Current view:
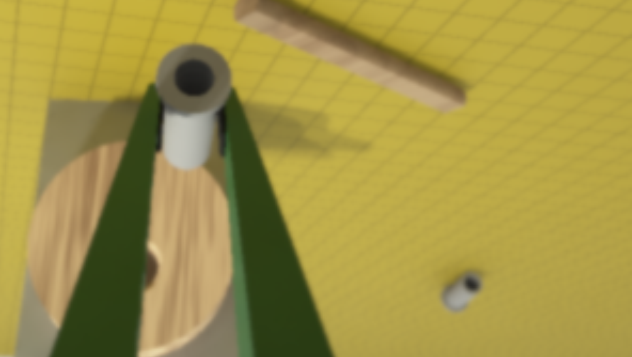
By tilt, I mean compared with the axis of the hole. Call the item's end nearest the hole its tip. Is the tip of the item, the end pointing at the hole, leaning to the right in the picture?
No
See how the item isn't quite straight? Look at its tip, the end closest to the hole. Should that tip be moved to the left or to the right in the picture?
Right
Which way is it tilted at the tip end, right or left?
left
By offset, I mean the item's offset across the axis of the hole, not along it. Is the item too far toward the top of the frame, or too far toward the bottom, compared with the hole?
Too far toward the top
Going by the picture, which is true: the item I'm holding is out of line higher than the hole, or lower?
higher
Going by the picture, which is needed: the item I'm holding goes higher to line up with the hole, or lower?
lower
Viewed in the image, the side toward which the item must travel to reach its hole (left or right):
Left
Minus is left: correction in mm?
-13.1 mm
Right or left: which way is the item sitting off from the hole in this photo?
right
